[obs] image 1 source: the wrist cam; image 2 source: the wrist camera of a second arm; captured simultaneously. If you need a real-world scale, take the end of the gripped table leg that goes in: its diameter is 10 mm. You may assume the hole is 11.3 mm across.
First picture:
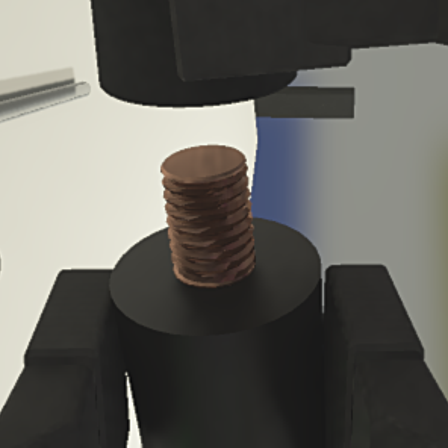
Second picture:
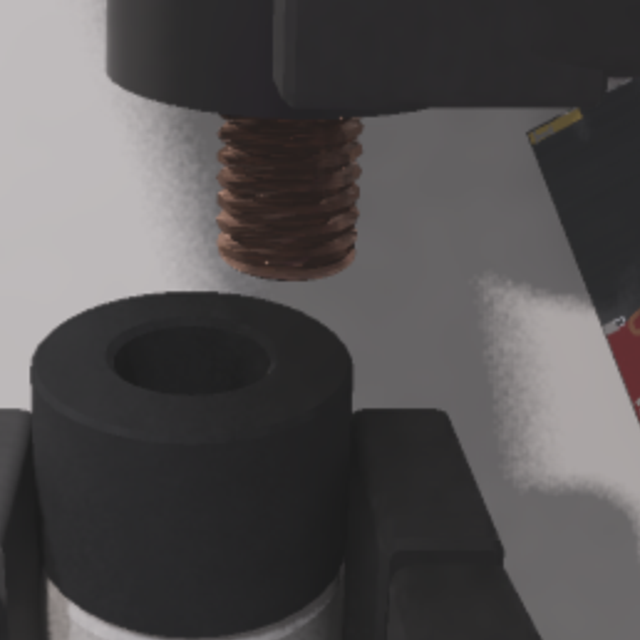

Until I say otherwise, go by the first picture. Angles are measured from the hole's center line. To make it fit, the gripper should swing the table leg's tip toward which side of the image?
Right
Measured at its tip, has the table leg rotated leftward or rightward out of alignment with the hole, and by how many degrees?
Leftward, 3°
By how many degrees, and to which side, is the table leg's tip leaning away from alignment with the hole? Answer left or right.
3 degrees, left
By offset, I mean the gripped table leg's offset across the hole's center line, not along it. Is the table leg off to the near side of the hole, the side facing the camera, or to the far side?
near
